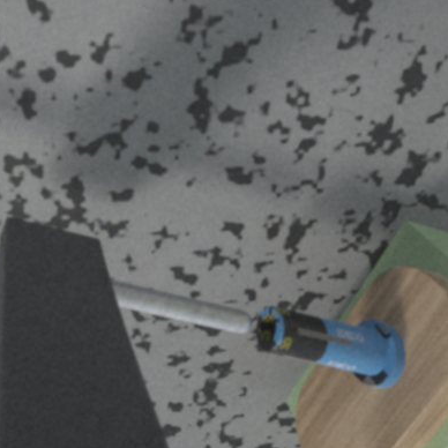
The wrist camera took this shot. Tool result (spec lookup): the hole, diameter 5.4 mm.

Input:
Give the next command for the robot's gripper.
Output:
It's lined up and straight, so push it straight in.
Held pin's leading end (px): [249, 323]
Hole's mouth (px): [267, 328]
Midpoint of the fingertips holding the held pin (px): [42, 255]
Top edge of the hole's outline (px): [269, 314]
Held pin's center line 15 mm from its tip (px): [179, 307]
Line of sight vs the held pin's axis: 58°
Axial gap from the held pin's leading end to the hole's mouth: 4 mm
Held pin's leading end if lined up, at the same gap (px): [250, 324]
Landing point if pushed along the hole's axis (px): [267, 327]
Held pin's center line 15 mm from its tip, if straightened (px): [179, 307]
